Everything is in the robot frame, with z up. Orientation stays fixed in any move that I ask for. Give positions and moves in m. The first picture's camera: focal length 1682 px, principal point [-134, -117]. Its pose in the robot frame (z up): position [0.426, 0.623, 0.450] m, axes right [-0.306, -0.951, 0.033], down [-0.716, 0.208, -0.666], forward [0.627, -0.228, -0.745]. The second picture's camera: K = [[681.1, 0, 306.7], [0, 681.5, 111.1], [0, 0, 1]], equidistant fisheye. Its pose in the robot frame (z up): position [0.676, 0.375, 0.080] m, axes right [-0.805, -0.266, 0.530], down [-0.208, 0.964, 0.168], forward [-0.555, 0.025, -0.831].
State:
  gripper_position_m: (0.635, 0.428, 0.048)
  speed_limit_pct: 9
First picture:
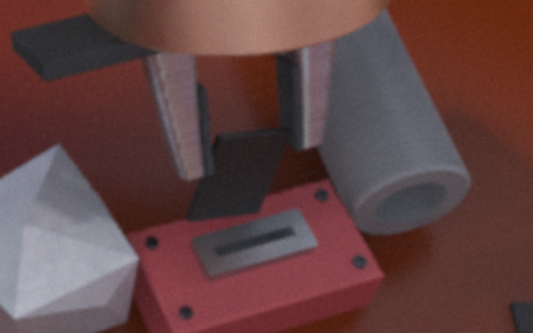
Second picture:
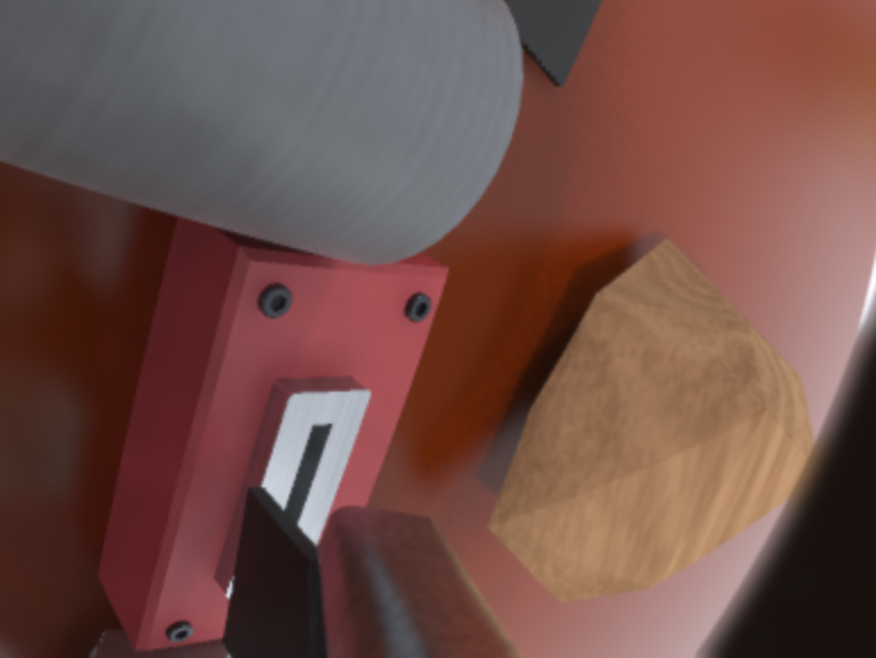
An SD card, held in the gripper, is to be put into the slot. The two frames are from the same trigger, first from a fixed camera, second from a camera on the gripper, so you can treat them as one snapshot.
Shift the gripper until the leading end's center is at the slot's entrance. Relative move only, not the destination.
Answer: (-0.009, -0.007, -0.004)
